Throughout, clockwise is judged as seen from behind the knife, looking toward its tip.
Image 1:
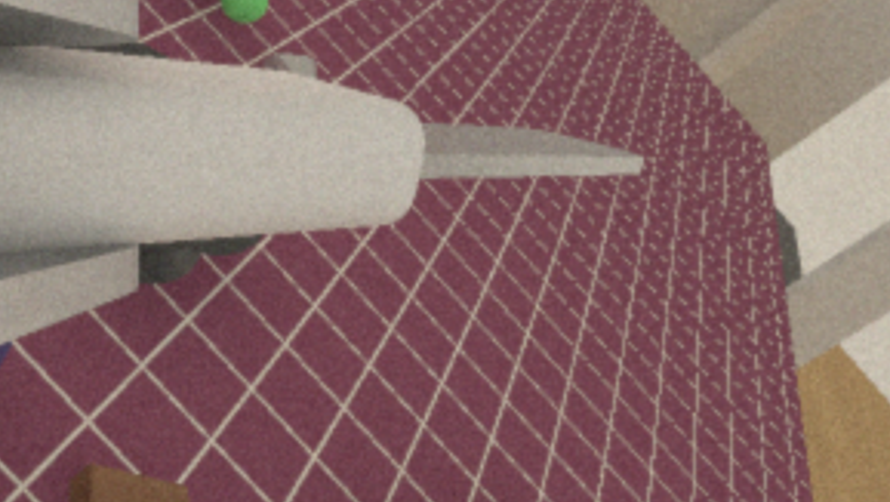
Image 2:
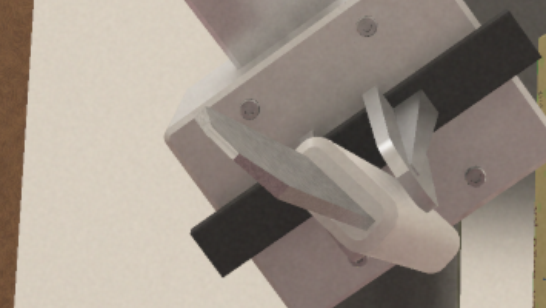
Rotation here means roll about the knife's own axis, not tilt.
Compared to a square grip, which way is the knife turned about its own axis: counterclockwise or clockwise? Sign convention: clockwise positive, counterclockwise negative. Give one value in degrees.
13.4
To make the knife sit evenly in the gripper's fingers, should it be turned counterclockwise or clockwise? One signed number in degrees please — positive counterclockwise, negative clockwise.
13.4
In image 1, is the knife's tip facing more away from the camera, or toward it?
away
